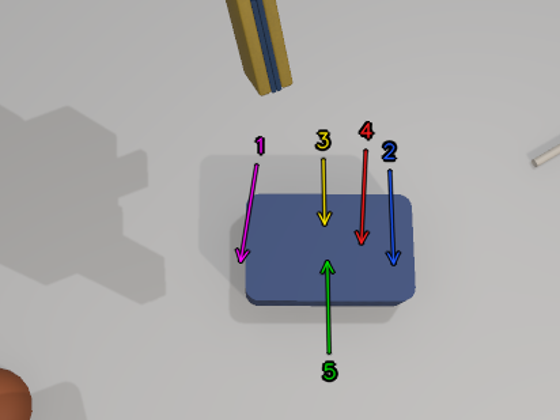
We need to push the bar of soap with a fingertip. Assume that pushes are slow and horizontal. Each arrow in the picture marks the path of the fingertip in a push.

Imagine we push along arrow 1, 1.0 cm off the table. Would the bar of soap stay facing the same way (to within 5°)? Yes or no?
No

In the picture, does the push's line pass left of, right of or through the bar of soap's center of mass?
Left of it

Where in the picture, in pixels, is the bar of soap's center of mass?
(326, 251)
